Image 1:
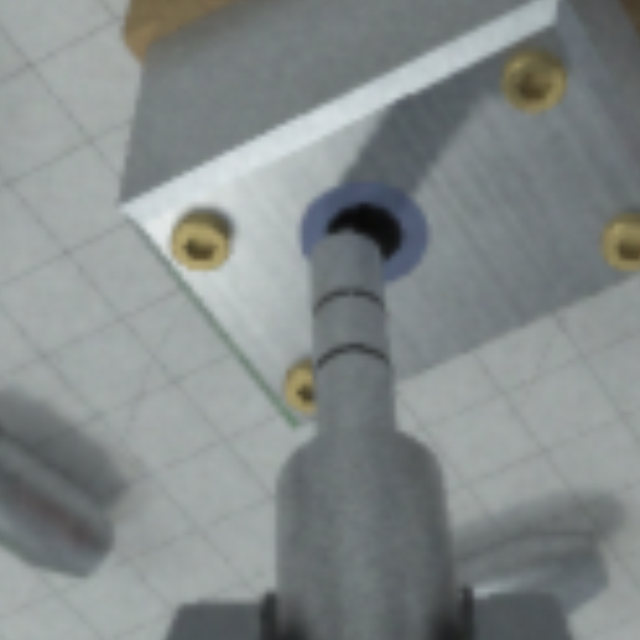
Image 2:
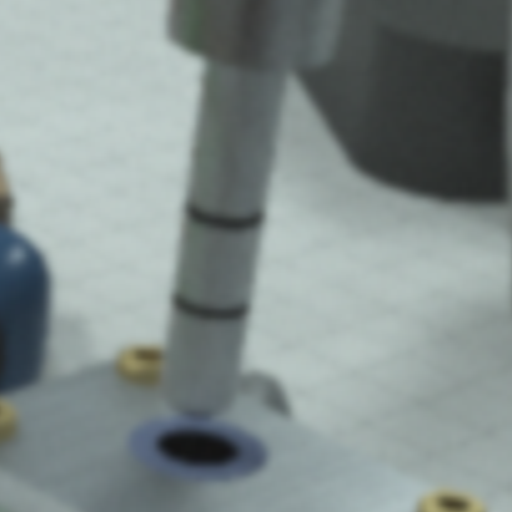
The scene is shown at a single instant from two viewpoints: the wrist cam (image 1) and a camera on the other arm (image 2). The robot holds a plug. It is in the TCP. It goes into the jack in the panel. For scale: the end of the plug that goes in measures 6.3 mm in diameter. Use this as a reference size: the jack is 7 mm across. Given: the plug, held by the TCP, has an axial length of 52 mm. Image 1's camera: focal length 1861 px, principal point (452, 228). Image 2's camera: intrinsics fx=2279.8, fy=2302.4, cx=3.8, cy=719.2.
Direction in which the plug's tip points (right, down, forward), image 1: [-0.09, -0.57, 0.82]
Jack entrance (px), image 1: (364, 235)
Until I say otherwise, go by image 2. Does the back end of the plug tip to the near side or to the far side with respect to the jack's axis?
Near side
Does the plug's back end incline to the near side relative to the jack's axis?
Yes
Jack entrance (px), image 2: (197, 448)
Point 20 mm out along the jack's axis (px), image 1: (365, 378)
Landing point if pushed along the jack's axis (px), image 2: (191, 439)
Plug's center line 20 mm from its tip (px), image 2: (230, 169)
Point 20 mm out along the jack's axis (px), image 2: (228, 212)
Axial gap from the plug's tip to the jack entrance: 3.1 mm
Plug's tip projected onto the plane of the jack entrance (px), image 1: (345, 235)
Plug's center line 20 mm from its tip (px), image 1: (354, 403)
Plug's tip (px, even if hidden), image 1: (344, 255)
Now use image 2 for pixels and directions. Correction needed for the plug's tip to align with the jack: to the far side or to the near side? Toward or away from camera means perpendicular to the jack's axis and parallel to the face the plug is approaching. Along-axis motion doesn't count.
Near side
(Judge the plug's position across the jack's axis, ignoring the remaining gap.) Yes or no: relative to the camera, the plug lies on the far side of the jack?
Yes
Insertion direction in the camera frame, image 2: [-0.07, 0.84, 0.54]
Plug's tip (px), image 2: (195, 404)
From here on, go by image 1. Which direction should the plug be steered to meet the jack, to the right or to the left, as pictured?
It should be steered to the right.
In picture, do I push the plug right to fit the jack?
Yes
